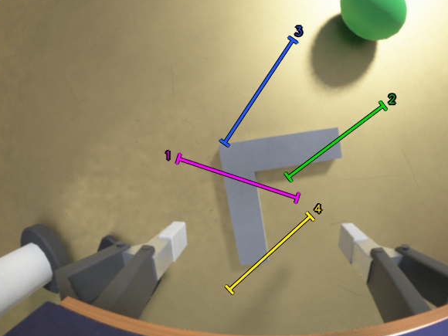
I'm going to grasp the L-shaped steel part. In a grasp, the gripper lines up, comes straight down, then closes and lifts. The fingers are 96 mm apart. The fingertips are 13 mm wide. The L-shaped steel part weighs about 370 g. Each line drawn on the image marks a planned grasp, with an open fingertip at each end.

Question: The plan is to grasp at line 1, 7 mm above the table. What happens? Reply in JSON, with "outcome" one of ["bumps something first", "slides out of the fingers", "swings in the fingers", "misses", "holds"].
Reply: {"outcome": "holds"}
